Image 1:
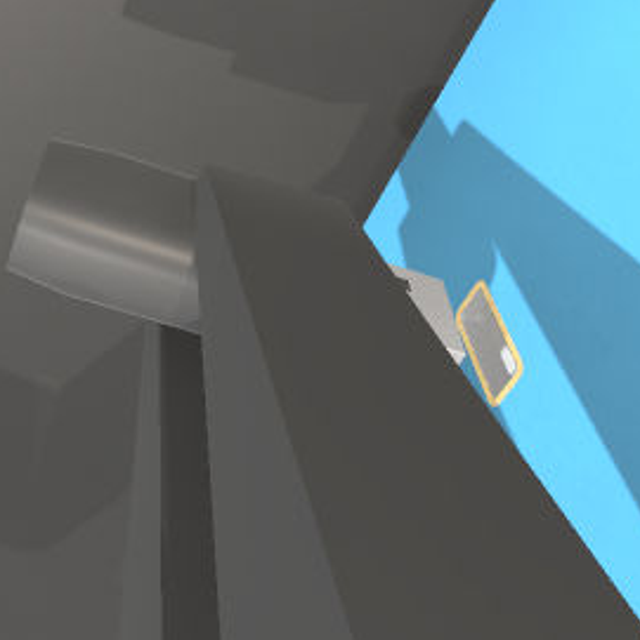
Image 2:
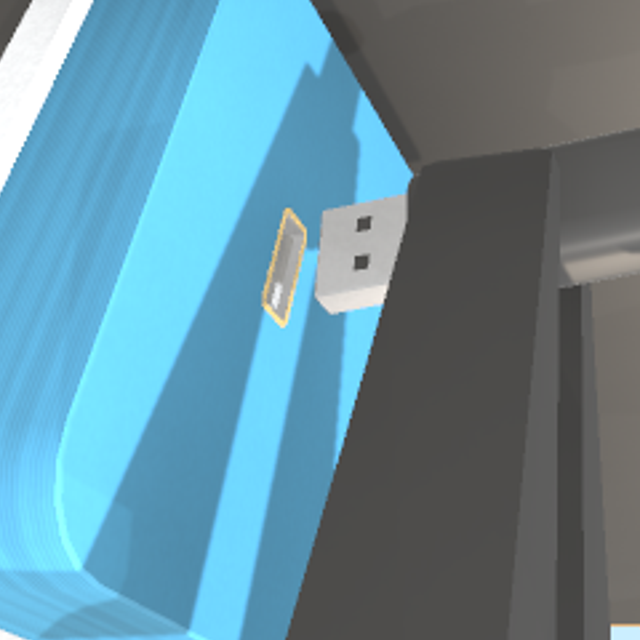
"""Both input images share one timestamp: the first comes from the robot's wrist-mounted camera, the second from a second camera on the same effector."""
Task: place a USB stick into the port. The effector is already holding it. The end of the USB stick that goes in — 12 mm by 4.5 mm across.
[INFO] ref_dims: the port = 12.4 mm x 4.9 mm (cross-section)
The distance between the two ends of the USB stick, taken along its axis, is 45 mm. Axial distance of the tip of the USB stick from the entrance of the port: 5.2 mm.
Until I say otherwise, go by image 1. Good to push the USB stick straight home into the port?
No. Swing the USB stick's tail end 4° toward the bottom of the picture and 5° to the near side, pivoting on its leading end. Then push it straight in.
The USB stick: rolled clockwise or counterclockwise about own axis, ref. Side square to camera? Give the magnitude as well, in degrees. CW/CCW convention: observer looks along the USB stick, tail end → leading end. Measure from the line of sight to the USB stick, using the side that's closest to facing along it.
Clockwise, 35°
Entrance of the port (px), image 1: (487, 340)
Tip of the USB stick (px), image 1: (445, 330)
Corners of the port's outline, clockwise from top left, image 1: (480, 285), (519, 369), (494, 401), (458, 316)
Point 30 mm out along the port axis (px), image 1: (226, 278)
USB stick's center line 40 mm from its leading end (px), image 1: (80, 217)
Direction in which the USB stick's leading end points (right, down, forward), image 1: [0.94, 0.31, 0.17]
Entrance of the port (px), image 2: (285, 266)
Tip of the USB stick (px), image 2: (325, 261)
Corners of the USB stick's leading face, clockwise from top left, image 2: (321, 209), (336, 229), (329, 315), (312, 297)
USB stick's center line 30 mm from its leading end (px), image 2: (569, 212)
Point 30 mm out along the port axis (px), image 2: (526, 240)
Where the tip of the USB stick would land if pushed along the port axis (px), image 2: (285, 265)
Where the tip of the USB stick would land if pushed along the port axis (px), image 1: (487, 340)
